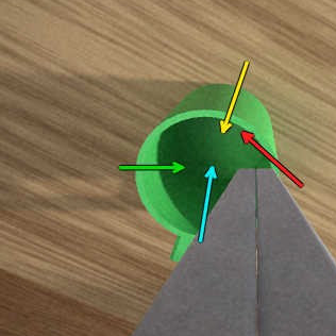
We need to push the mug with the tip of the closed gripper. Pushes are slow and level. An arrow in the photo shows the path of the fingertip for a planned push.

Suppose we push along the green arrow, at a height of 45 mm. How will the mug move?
It slides along with almost no turn.
